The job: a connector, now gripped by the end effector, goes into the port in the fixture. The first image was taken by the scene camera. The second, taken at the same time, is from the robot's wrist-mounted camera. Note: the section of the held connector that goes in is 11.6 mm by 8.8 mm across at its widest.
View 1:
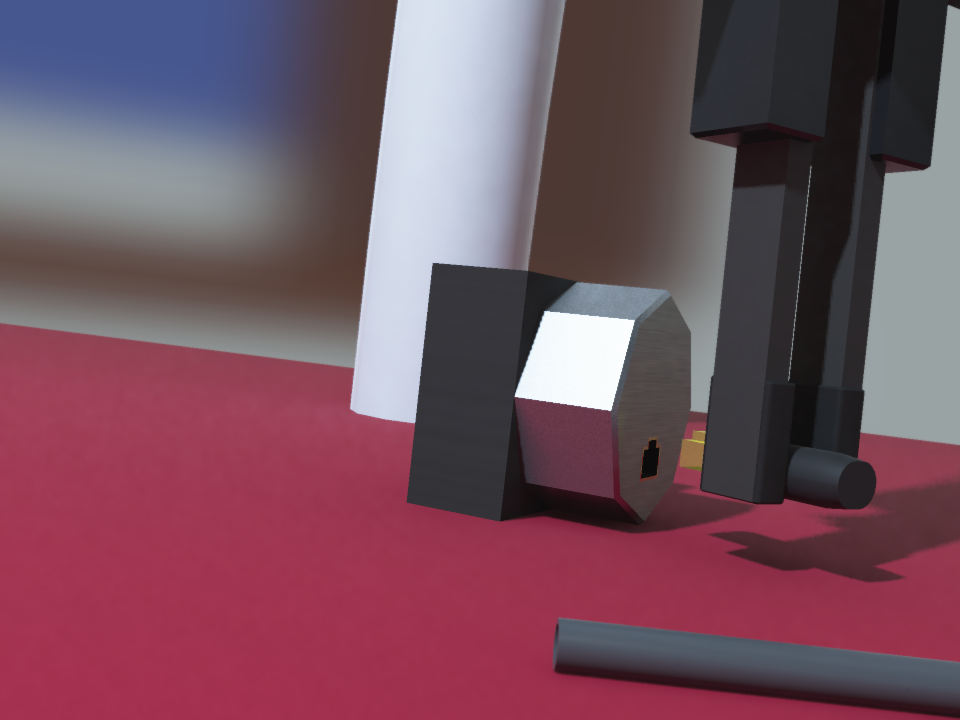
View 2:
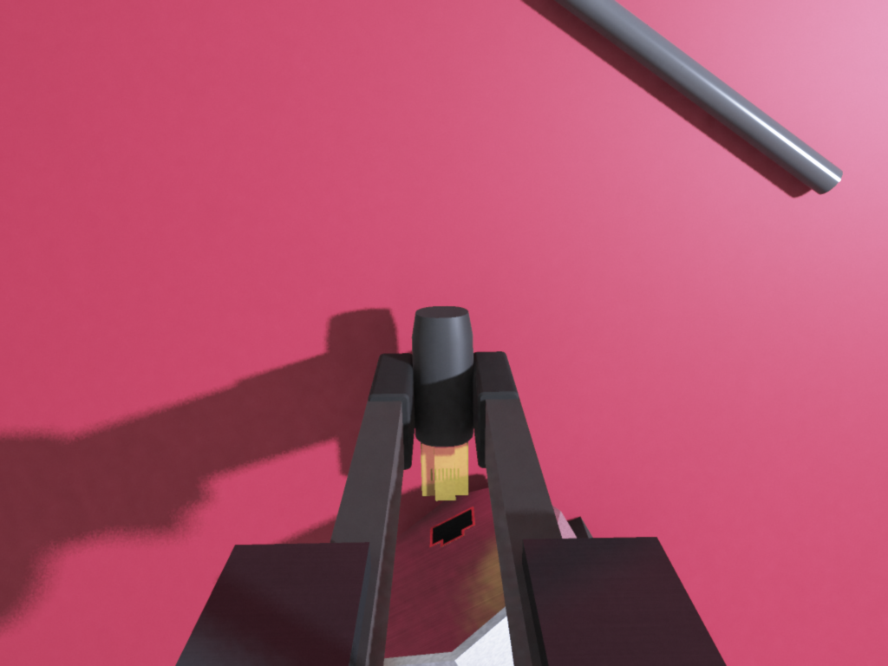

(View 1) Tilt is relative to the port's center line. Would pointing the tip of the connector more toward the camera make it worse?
No

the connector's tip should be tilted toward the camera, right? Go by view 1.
yes

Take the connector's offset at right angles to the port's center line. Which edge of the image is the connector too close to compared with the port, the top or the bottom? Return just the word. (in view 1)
top

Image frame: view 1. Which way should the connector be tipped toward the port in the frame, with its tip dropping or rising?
dropping

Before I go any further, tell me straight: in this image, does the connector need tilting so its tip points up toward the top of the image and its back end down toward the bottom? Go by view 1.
No

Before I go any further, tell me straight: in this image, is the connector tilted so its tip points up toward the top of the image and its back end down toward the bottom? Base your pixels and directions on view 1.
Yes

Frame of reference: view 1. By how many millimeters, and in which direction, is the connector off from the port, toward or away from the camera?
6.1 mm toward the camera
